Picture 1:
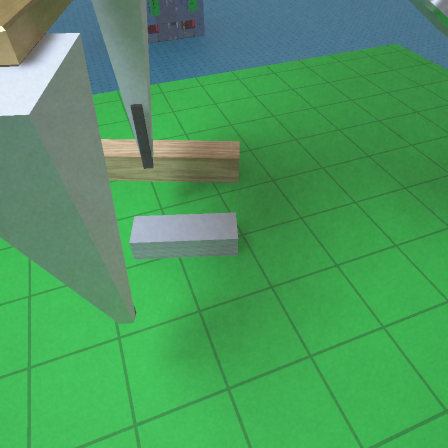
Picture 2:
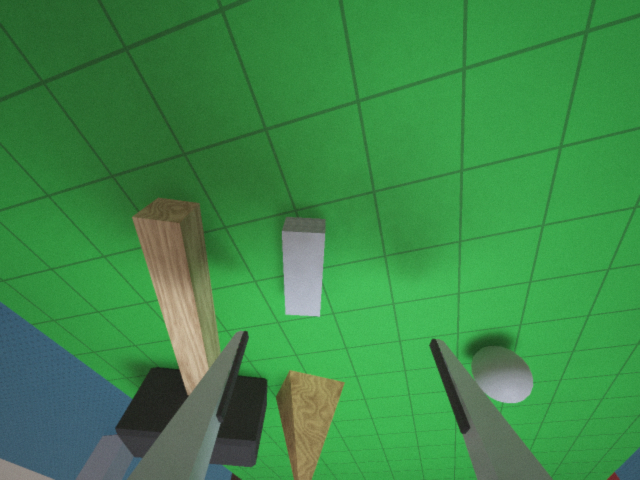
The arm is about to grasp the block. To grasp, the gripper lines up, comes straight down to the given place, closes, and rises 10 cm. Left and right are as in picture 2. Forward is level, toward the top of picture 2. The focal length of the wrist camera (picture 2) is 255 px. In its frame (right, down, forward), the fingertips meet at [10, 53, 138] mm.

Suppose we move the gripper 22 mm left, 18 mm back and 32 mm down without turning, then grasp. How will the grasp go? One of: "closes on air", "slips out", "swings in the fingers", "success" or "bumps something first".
closes on air

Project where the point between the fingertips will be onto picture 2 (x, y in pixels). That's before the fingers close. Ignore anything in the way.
[303, 312]
